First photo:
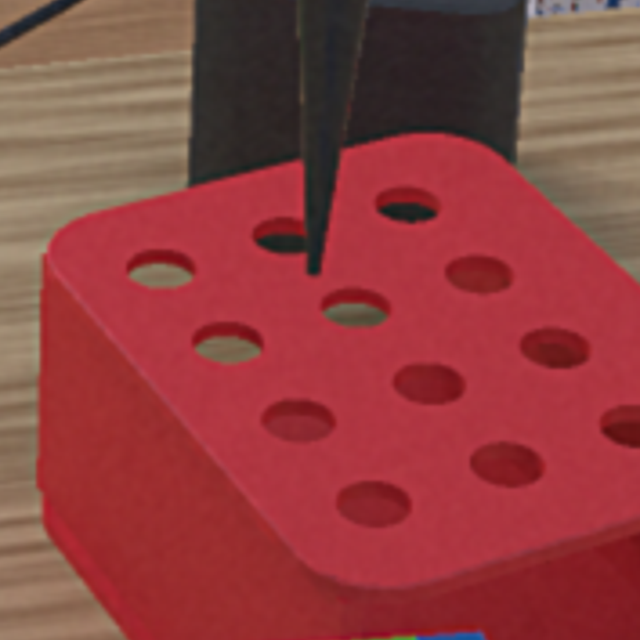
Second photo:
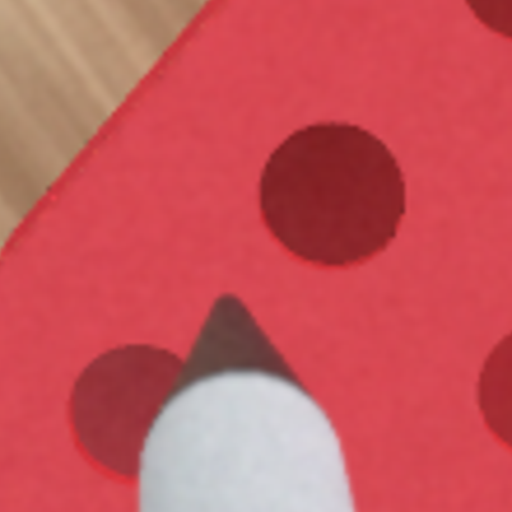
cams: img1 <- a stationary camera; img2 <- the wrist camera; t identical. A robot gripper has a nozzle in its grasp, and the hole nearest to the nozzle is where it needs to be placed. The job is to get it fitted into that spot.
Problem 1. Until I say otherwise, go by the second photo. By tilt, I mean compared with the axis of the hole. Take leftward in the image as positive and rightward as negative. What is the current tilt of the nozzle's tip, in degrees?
4°
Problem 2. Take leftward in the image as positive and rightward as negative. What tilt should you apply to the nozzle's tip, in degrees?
-4°
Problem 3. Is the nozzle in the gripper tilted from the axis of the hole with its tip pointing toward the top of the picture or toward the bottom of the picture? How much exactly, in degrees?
0°
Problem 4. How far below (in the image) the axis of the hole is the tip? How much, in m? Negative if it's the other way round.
+0.003
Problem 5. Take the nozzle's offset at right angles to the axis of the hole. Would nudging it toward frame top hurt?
No
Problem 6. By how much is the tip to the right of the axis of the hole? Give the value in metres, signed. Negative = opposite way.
-0.006
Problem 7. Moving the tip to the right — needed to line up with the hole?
yes
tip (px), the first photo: [313, 273]
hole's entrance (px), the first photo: [298, 420]
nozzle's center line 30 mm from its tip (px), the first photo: [328, 60]
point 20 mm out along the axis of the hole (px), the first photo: [305, 291]
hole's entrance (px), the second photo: [331, 197]
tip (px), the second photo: [228, 309]
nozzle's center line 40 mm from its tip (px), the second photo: [240, 458]
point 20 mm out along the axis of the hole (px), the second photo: [325, 245]
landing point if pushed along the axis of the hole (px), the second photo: [247, 237]
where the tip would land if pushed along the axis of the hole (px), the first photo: [303, 449]
